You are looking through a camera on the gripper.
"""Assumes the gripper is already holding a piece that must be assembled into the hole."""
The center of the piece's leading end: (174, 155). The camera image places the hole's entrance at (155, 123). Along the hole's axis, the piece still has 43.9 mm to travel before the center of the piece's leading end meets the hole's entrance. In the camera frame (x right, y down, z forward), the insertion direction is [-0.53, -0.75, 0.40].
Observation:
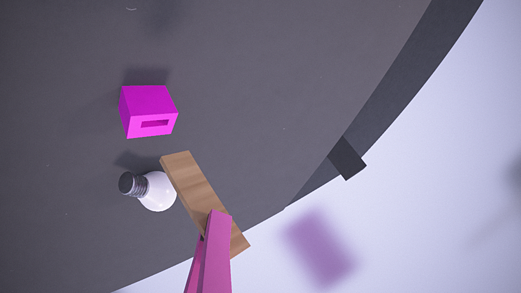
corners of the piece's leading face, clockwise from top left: (161, 156), (188, 149), (186, 154), (159, 160)
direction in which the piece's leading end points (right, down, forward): [-0.58, -0.76, 0.30]
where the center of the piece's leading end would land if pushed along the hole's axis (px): (153, 108)
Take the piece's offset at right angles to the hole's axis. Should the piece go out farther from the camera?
Yes
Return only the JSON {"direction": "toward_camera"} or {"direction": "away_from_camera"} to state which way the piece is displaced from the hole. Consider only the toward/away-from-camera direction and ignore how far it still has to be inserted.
{"direction": "toward_camera"}
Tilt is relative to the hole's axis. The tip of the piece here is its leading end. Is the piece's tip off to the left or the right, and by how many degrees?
The left, 4°
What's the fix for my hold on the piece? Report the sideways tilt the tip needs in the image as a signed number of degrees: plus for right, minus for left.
4°
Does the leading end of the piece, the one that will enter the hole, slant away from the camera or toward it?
toward
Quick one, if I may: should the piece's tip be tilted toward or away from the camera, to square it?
Away
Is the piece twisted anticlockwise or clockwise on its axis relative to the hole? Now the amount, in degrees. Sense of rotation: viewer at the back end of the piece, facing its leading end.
clockwise, 3°
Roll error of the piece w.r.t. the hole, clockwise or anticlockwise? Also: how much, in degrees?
clockwise, 3°
